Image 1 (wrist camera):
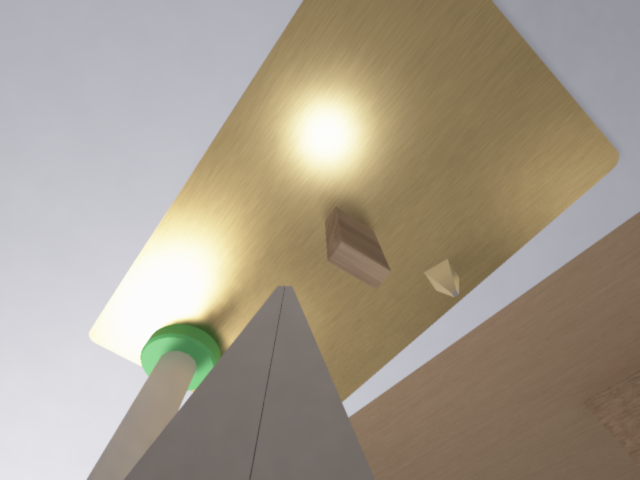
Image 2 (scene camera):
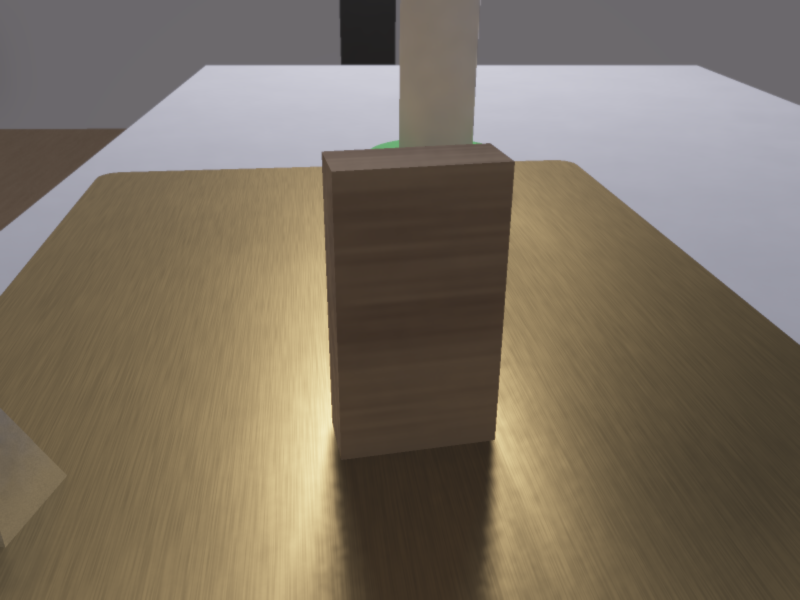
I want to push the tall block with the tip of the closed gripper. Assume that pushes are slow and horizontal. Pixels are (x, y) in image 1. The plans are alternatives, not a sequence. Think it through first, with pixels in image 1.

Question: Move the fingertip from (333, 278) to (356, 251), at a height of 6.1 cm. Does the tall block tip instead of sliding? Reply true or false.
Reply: Center of mass: (353, 243)
The push is 6.1 cm up, and the edge of the base is 1.0 cm past the center of mass.
Tipping takes table friction over about 0.2, and most tables have more.
Answer: true

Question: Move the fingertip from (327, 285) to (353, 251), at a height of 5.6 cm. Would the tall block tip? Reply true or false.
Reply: Center of mass: (353, 243)
The push is 5.6 cm up, and the edge of the base is 1.0 cm past the center of mass.
Tipping takes table friction over about 0.2, and most tables have more.
Answer: true
